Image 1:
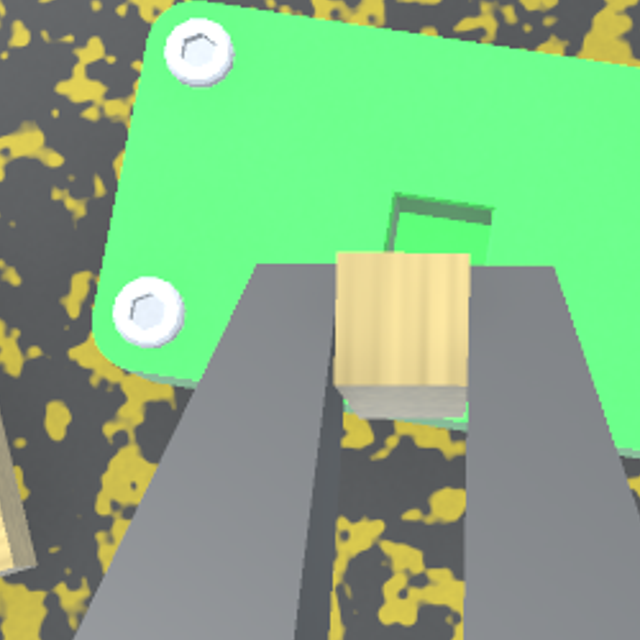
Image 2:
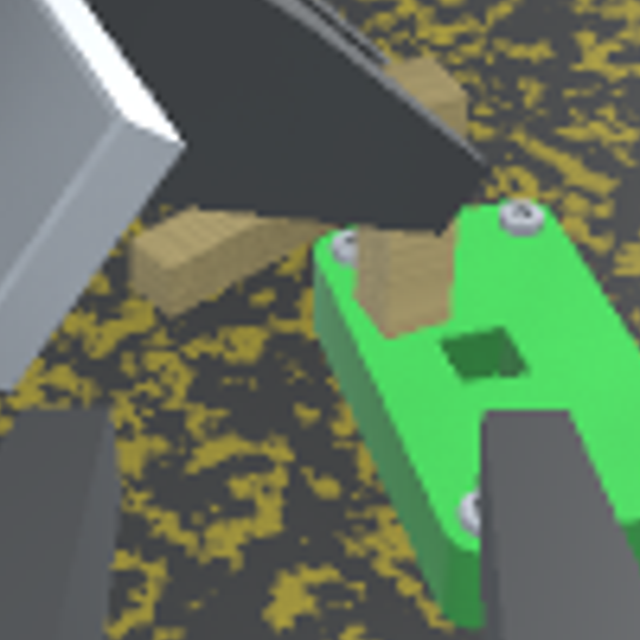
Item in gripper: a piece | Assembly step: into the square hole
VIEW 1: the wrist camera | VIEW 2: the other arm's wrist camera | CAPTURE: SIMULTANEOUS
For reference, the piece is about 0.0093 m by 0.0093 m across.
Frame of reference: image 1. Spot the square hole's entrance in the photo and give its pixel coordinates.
(437, 250)
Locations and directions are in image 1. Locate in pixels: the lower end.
(412, 365)
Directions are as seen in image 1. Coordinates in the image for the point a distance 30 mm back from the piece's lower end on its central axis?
(404, 326)
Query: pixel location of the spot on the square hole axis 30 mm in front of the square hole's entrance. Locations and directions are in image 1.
(428, 191)
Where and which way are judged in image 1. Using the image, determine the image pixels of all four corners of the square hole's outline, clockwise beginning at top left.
(396, 195), (493, 210), (478, 307), (380, 291)
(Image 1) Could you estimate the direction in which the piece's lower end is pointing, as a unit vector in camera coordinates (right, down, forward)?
[-0.02, 0.20, 0.98]
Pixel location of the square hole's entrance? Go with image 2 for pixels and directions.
(483, 355)
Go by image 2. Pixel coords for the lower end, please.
(401, 308)
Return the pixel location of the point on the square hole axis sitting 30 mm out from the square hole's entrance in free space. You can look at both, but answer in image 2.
(500, 176)
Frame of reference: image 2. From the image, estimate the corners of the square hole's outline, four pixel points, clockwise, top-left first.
(438, 339), (503, 327), (528, 372), (462, 385)
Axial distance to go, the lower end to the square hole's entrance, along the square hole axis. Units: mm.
11 mm
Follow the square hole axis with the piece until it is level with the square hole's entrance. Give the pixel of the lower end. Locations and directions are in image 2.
(397, 372)
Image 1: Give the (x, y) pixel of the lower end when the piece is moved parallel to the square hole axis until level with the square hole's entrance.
(416, 377)
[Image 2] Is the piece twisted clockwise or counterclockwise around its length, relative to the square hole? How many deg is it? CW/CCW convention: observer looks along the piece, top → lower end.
Counterclockwise, 8.5 degrees
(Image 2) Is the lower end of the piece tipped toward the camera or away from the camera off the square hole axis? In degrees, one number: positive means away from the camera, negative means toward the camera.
+0.8
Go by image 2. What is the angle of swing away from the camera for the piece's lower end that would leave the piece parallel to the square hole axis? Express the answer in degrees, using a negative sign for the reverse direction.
-0.8
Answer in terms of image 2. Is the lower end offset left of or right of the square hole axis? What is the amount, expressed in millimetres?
Left, 11 mm
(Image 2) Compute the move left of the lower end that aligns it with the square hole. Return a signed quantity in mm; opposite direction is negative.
-11
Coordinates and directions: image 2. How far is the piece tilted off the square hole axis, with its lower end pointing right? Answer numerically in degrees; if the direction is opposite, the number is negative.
-0.4
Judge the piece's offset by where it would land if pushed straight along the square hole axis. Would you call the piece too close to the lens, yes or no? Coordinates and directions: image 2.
Yes
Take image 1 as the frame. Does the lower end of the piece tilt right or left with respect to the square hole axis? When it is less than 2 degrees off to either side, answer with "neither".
neither
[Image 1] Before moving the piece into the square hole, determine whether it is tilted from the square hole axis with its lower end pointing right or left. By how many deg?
Left, 0.9 degrees
